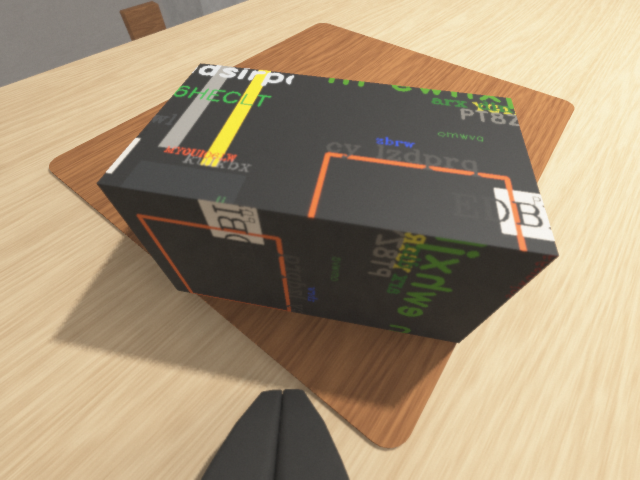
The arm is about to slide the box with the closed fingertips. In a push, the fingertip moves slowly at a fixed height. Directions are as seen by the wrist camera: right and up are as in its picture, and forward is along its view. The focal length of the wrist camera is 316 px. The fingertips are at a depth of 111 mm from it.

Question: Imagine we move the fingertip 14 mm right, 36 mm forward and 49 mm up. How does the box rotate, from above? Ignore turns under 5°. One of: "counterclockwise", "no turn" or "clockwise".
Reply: no turn

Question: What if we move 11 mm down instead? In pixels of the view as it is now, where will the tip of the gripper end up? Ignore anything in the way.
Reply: [283, 428]
